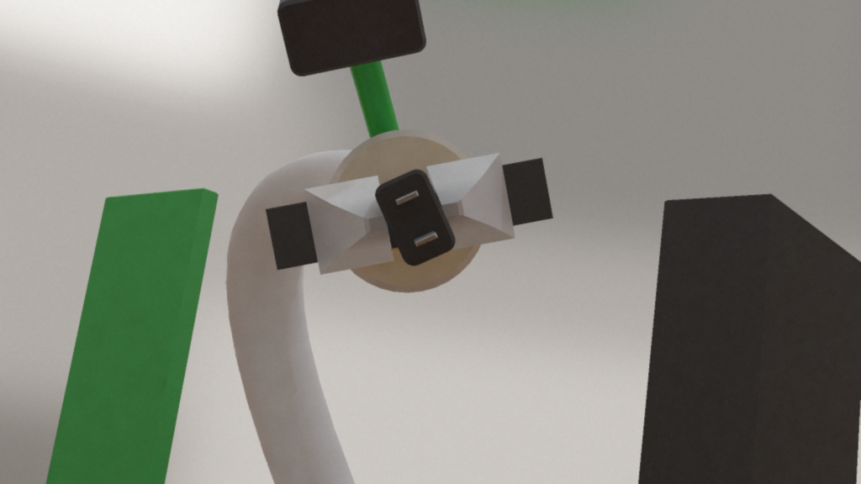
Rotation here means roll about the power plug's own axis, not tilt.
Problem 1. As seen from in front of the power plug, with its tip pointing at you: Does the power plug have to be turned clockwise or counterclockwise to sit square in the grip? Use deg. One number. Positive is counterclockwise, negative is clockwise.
-14
